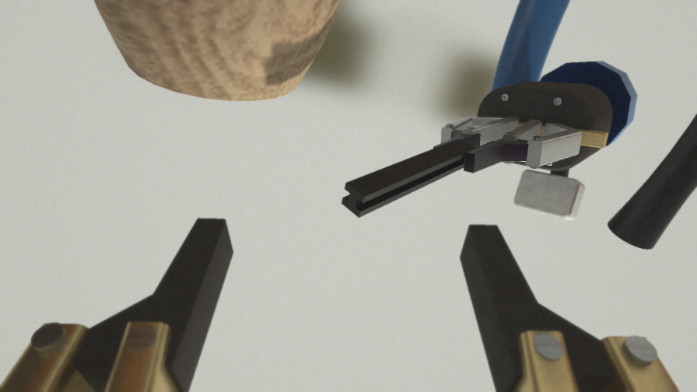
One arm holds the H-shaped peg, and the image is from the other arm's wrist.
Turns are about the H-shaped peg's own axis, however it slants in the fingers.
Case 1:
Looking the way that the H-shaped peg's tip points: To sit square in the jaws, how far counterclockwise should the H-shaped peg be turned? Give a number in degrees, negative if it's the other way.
-19
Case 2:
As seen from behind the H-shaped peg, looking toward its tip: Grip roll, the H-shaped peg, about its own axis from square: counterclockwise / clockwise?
Counterclockwise
